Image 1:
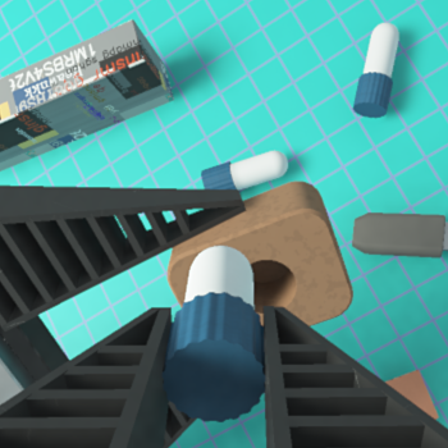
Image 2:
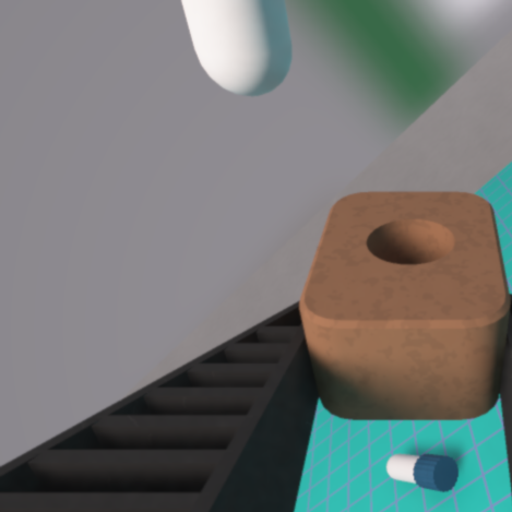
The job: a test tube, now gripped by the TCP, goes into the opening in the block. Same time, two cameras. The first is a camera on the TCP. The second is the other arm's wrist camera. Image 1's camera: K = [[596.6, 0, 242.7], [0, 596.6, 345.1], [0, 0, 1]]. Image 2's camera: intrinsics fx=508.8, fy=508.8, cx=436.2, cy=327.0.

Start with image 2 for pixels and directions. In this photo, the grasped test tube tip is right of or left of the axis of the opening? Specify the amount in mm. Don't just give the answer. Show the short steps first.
Tip at (254, 93), opening at (410, 240)
Gap along the axis ≈ 25.4 mm
Pushed straight in, it lands at (288, 247)
Its miss has a component of 122.6 px left
Scale that way ≈ 5.71 px/mm
Offset = 122.6 / 5.71 = 21.5 mm
Answer: Left, 21.5 mm
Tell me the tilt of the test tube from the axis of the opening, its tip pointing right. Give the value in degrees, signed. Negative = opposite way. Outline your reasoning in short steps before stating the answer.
Tip at (254, 93)
10 mm back along its center line: (237, 12)
If it were straight, that would be at (237, 12)
The difference has a component of 0.0 px right
At about 7.96 px/mm, that's 0.0 / 7.96 = 0.0 mm
Its back end leans asin(0.0 / 10) = 0° that way
Answer: 0
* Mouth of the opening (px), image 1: (266, 287)
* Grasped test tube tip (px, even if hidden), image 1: (222, 264)
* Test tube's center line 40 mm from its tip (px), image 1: (214, 380)
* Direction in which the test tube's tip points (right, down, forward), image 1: [0.00, -0.55, 0.83]
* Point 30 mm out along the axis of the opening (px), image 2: (403, 54)
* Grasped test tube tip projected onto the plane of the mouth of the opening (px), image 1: (225, 217)
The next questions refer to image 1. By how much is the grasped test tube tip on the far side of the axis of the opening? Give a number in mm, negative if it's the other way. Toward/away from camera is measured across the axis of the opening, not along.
-19.1
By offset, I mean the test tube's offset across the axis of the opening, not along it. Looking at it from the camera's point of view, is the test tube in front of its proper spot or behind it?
front
